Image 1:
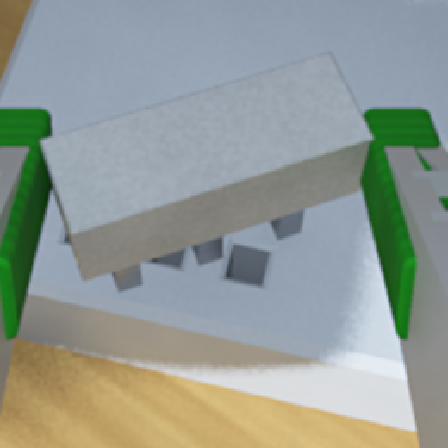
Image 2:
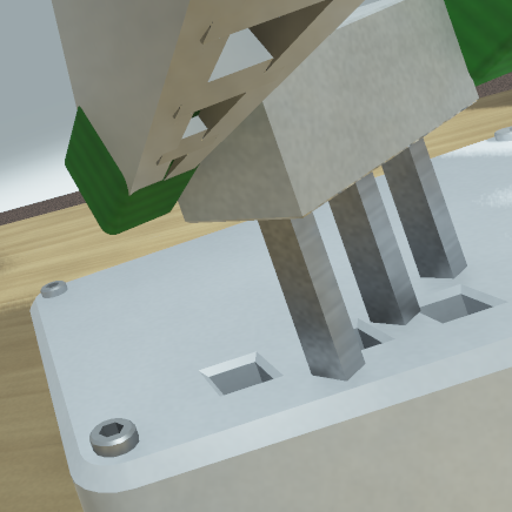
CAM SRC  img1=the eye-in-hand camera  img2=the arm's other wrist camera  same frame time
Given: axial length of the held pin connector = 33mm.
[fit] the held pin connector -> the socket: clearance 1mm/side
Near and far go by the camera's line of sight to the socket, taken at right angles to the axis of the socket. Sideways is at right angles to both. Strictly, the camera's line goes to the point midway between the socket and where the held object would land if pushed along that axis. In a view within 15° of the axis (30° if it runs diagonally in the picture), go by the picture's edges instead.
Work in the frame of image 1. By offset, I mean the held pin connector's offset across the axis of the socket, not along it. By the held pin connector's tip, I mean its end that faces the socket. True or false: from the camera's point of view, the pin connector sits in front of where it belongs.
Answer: True

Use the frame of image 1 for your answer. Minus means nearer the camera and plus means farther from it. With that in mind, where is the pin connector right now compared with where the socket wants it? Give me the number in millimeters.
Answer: -1.6 mm

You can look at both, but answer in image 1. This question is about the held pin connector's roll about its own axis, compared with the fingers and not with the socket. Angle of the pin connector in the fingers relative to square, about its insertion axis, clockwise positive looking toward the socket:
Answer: -19.7°

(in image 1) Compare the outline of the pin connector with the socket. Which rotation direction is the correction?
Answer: Clockwise

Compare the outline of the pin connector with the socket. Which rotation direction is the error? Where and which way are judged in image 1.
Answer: Counterclockwise

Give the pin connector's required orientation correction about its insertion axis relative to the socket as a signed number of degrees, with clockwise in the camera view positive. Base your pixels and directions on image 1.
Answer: 33.3°

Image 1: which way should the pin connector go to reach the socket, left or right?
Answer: left

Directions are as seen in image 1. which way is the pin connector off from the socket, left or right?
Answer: right
